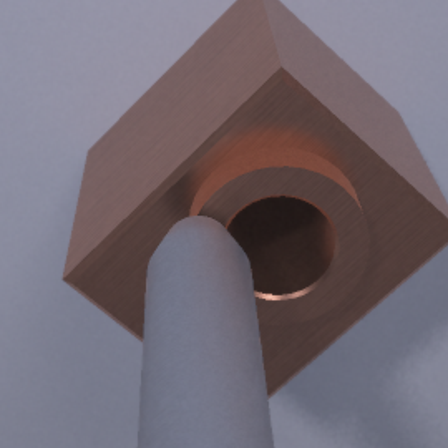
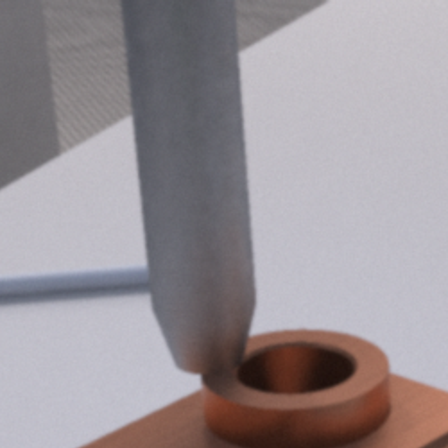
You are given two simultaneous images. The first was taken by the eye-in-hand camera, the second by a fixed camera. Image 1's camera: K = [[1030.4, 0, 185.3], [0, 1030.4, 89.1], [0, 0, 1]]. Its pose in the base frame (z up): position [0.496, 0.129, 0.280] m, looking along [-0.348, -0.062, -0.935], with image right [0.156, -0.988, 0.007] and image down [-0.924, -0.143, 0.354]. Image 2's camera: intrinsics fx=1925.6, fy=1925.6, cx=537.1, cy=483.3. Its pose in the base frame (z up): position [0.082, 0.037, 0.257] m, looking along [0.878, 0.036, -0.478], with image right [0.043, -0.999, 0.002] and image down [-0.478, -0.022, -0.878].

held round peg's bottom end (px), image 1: (197, 245)
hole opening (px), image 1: (279, 248)
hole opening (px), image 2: (295, 367)
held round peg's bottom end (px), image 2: (209, 360)
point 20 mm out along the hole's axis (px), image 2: (288, 266)
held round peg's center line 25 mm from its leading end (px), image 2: (198, 232)
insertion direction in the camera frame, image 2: [0.00, 0.88, 0.48]
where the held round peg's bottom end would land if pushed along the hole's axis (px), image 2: (209, 367)
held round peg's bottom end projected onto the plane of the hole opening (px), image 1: (197, 241)
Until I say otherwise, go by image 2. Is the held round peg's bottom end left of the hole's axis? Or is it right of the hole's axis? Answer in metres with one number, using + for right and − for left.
-0.0155
